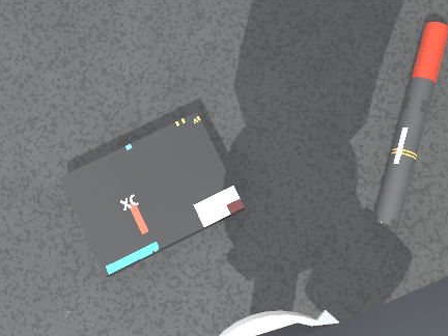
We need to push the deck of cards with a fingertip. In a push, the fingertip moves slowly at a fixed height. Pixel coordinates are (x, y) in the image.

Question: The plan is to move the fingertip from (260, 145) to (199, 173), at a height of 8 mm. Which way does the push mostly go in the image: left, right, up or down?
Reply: left

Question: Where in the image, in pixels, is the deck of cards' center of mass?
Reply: (153, 194)

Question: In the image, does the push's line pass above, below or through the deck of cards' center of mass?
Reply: Through it

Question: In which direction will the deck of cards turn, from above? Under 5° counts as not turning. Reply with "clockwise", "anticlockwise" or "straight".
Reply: straight
